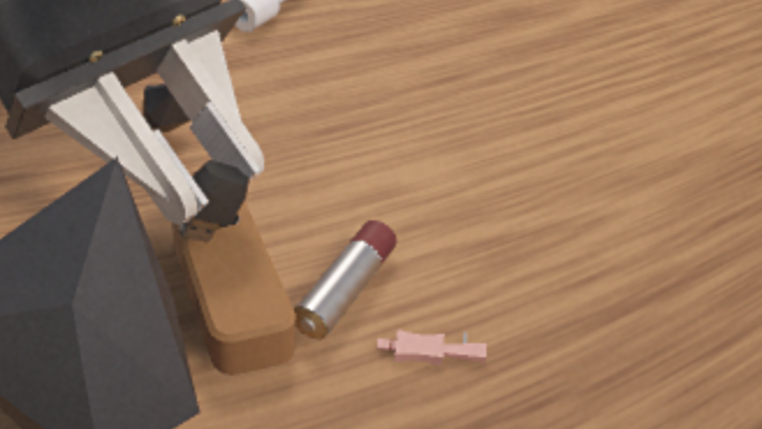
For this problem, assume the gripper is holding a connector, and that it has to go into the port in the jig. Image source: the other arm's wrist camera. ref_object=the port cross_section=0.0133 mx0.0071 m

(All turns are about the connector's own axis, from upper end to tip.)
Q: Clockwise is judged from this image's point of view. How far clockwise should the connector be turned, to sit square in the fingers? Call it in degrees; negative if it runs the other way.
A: -33.0
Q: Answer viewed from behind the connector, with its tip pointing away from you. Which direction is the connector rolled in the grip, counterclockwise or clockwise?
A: clockwise
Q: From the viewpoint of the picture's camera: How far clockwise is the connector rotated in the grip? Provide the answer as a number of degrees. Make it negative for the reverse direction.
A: 33.0
